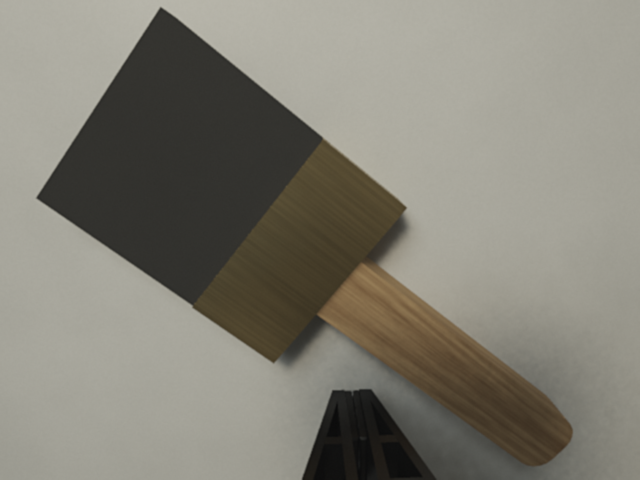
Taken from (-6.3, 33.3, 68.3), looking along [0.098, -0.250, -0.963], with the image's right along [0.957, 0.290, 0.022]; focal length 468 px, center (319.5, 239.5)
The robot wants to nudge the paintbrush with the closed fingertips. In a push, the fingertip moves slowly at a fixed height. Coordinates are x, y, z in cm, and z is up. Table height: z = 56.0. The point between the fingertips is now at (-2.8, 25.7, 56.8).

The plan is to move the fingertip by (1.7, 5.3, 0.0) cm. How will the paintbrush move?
It slides, and turns counterclockwise by about 35° (seen from above).

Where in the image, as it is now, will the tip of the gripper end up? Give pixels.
(477, 257)

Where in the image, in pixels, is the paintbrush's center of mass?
(308, 259)

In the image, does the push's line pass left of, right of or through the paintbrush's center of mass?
Right of it
